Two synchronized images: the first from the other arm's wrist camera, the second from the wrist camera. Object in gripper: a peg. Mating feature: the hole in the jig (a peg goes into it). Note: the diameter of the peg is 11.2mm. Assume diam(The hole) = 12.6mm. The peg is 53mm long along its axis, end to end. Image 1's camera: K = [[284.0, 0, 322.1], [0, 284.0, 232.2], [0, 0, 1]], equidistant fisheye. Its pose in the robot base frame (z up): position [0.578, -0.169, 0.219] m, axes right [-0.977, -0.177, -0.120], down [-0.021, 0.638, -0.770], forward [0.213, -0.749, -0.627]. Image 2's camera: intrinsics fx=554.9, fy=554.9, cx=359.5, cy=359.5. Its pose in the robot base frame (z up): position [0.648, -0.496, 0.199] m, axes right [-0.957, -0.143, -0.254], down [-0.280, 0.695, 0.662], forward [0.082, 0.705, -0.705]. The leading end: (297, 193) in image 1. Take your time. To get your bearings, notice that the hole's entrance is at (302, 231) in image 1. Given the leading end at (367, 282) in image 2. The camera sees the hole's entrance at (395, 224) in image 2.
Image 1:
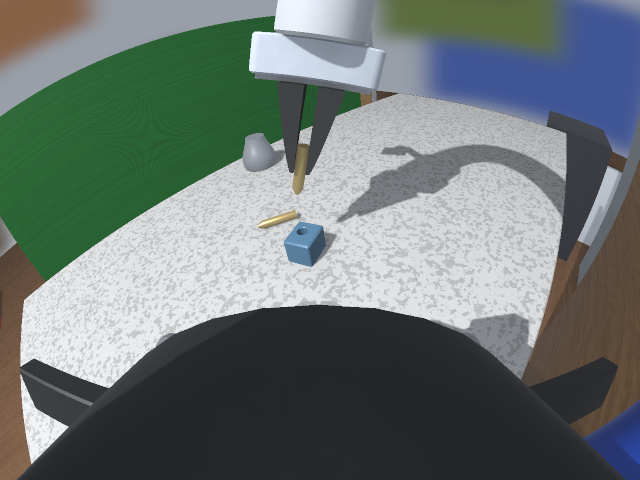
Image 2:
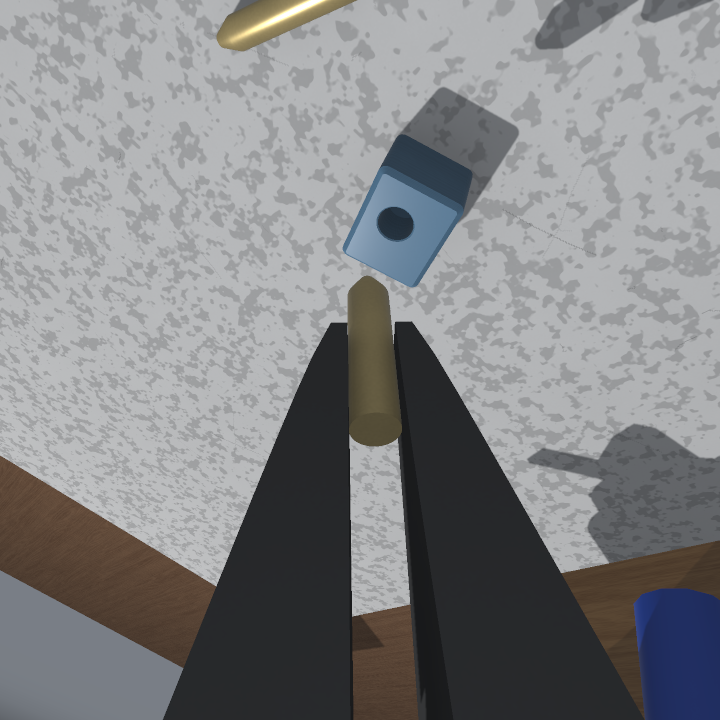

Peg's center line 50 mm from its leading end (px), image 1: (303, 148)
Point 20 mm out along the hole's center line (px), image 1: (299, 216)
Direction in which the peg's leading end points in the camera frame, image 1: [-0.16, 0.76, 0.63]
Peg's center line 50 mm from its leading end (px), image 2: (374, 419)
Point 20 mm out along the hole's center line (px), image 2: (382, 255)
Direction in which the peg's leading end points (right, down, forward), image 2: [-0.02, -0.69, 0.72]
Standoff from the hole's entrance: 43.8 mm
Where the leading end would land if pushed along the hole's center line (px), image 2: (399, 208)
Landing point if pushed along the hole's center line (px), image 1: (303, 227)

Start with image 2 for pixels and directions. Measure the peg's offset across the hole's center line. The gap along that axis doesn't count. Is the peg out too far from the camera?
No

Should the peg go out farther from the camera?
Yes

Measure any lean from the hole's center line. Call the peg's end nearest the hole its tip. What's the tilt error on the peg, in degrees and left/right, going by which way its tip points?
15° left

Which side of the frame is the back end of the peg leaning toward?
Right

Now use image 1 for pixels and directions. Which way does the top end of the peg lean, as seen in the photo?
Right

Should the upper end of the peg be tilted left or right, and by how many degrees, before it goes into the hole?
Left, 16 degrees

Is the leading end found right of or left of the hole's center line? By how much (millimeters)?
Right, 2.3 mm
